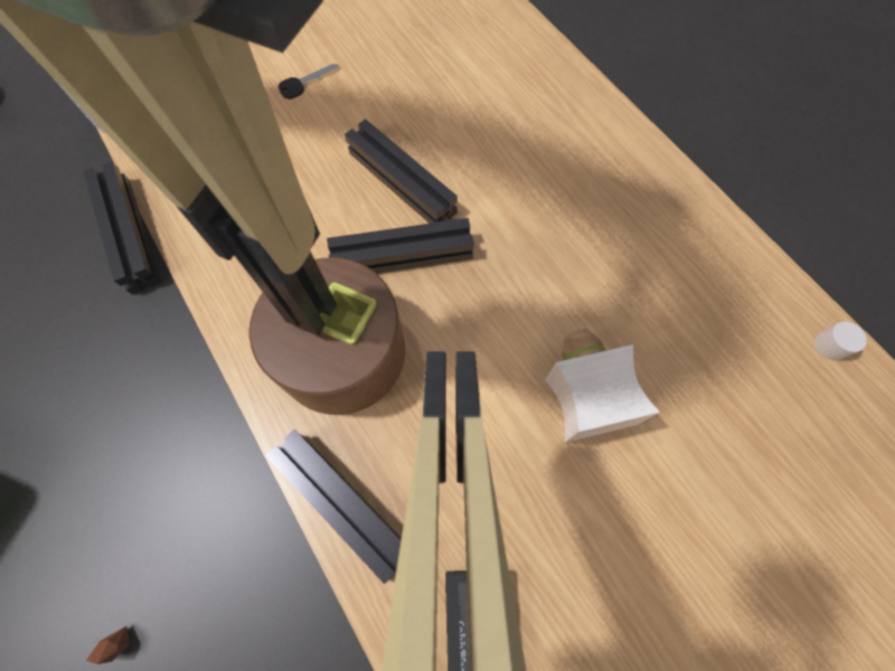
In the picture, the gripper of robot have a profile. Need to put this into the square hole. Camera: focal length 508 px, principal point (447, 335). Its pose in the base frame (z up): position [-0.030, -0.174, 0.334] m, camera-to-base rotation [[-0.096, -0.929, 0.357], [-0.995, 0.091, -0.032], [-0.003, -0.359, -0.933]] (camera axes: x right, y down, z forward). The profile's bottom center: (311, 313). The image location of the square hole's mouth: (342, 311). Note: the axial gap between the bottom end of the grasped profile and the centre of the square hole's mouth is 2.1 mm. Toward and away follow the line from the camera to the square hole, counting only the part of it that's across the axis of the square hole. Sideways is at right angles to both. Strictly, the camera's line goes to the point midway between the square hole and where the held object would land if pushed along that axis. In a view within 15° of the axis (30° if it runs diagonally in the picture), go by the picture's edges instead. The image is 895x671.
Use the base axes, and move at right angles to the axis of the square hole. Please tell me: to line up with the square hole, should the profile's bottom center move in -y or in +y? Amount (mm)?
-y, 16 mm

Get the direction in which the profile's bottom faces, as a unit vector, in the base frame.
[0.00, 0.00, -1.00]

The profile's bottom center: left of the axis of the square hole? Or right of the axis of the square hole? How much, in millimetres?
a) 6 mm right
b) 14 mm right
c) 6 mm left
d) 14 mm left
d

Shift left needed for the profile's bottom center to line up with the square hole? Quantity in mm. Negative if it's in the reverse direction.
-14

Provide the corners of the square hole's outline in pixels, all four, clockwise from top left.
(334, 288), (369, 303), (350, 336), (315, 320)

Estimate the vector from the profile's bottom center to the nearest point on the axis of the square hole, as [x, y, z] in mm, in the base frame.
[0.2, -15.8, 0.0]

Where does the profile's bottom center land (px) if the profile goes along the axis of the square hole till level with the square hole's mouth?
(312, 315)

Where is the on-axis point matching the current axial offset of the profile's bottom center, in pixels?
(341, 310)

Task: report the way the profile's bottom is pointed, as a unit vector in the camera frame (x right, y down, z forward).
[0.00, 0.36, 0.93]

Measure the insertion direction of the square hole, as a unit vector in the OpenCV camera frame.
[0.00, 0.36, 0.93]

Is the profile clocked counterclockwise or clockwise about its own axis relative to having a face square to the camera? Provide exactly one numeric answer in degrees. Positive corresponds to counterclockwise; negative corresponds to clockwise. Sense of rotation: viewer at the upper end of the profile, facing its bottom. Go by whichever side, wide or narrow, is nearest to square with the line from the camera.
31.3

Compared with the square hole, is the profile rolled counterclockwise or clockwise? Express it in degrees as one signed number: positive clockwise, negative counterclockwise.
0.0
